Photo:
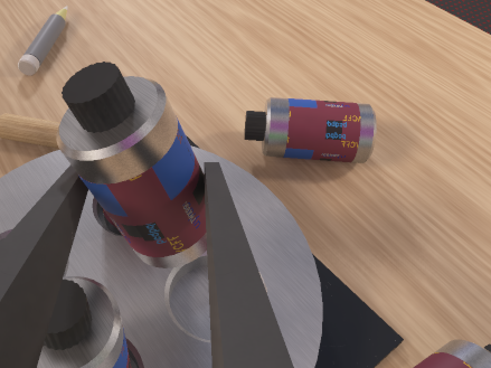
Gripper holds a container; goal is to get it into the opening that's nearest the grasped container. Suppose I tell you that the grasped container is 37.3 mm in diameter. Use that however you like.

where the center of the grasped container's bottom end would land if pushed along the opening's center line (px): x=179, y=290
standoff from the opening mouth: 48.5 mm
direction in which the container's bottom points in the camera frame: [0.32, 0.67, 0.67]
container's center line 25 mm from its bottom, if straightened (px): x=176, y=188
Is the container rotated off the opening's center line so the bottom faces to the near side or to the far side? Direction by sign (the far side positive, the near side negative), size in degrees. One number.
0.0
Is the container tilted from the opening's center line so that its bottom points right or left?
right
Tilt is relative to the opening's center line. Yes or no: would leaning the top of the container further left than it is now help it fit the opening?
no
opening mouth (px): x=215, y=293
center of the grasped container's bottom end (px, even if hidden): x=177, y=229
